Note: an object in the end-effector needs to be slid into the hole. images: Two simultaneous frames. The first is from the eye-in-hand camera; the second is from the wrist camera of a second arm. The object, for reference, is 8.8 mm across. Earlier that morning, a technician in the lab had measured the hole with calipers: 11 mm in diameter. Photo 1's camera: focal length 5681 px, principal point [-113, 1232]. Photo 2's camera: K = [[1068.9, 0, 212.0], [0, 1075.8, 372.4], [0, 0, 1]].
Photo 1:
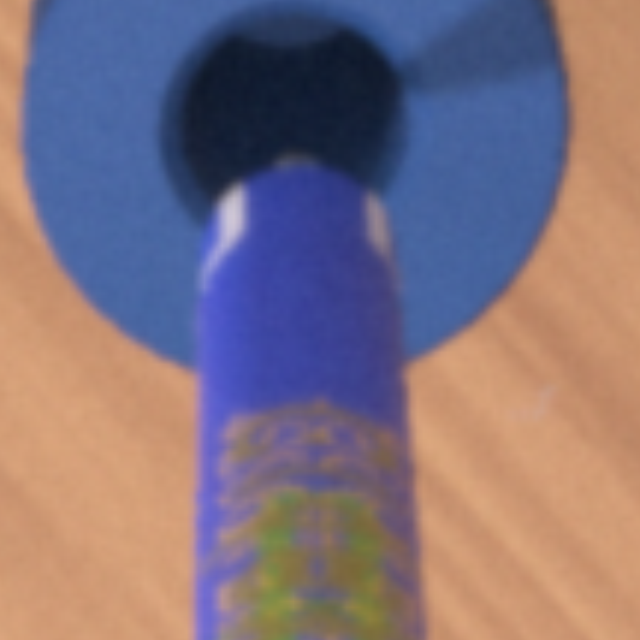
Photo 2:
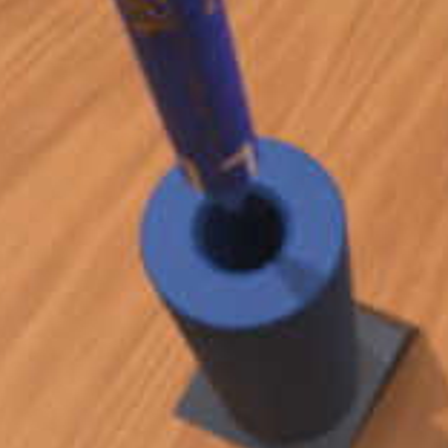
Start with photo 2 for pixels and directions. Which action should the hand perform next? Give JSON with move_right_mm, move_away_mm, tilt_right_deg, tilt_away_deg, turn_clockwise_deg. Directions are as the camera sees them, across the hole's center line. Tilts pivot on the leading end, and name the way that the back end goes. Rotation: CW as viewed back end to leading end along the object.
{"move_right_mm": 0.0, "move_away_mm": 0.0, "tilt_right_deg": 0, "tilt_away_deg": 0, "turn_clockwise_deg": 0}
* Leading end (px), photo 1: [295, 158]
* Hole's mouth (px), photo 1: [295, 132]
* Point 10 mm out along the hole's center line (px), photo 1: [298, 200]
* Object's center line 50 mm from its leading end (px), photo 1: [308, 558]
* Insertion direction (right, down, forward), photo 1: [0.05, -0.48, 0.87]
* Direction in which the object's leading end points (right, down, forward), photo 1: [0.05, -0.48, 0.88]
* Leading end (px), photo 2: [237, 215]
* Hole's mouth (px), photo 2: [241, 229]
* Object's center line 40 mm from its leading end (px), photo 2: [175, 17]
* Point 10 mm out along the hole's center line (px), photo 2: [230, 194]
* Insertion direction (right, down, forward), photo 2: [0.16, 0.28, 0.95]
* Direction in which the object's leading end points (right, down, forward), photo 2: [0.16, 0.28, 0.95]
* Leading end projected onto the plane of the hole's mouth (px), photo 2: [241, 229]
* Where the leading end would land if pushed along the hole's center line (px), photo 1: [294, 131]
